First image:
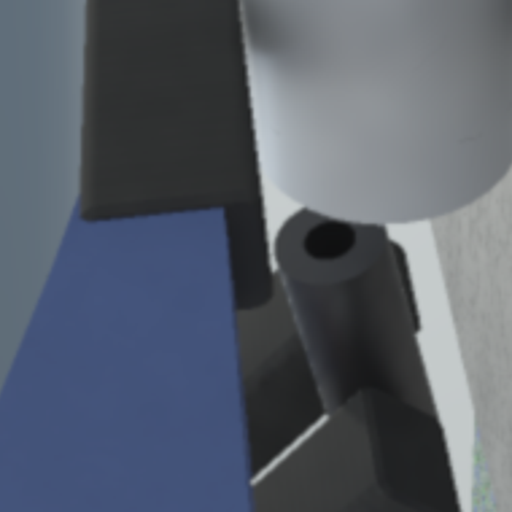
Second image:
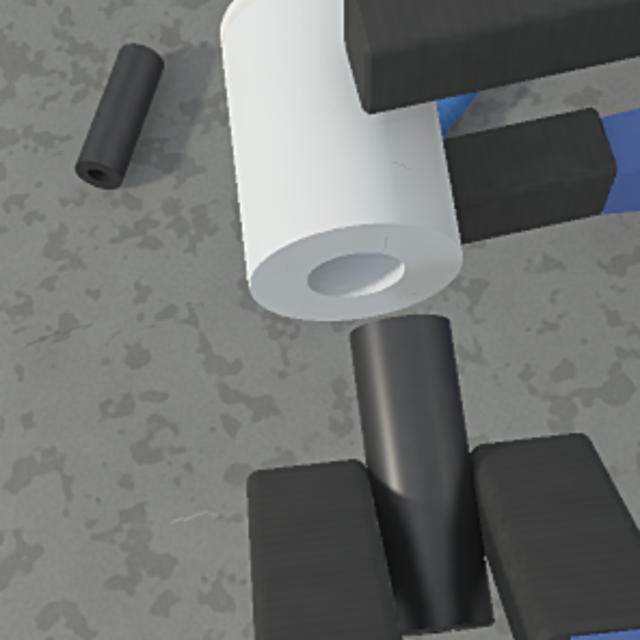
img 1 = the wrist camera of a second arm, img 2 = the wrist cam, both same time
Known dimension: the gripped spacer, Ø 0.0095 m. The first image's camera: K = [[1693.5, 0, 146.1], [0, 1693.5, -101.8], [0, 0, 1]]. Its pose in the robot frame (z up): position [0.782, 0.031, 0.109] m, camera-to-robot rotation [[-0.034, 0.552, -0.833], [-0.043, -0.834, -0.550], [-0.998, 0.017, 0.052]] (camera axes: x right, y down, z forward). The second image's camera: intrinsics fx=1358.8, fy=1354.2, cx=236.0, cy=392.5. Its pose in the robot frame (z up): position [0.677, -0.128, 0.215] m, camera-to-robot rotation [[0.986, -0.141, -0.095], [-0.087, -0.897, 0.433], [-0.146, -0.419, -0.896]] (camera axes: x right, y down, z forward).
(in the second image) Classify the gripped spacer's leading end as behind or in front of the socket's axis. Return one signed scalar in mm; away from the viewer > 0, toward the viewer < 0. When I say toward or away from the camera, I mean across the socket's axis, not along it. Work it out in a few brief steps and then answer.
The second image: tip at (399, 329), socket at (355, 275)
The first image: tip at (329, 240), socket at (385, 129)
Let g be the gap along the axis, d the offset away from the second image's camera, and s the offset to the right in the second image
s ≈ 3.4 mm
In the second image it looks 5.5 mm out along the axis: 0.9 g + 0.43 d - 0.01 s = 5.5
In the first image it looks -5.0 mm across the axis (right is positive): 1.0 d + 0.03 s = -5.0
Solving: g = 8.6 mm, d = -5.1 mm
So: -5.1

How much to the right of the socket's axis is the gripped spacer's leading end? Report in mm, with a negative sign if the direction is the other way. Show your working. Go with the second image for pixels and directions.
Tip at (399, 329), socket at (355, 275)
Gap along the axis ≈ 8.6 mm
Pushed straight in, it lands at (386, 247)
Its miss has a component of 34.9 px to the right
Scale that way ≈ 10.35 px/mm
Offset = 34.9 / 10.35 = 3.4 mm
So: 3.4

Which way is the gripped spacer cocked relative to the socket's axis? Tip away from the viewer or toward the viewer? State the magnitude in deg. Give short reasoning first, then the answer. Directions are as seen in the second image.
If it were straight, the gripped spacer would be seen about 67° from end-on
It's seen about 76° from end-on
Its back end leans 76 - 67 = 9° away from the viewer, so its tip points toward the viewer
So: toward, 9°
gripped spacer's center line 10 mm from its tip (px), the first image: (354, 322)
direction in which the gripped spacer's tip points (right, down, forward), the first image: [-0.27, -0.80, -0.53]
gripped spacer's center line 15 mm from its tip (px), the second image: (421, 487)
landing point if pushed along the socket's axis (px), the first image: (323, 161)

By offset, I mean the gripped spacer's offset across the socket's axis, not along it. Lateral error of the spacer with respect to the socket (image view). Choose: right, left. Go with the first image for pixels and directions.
Left
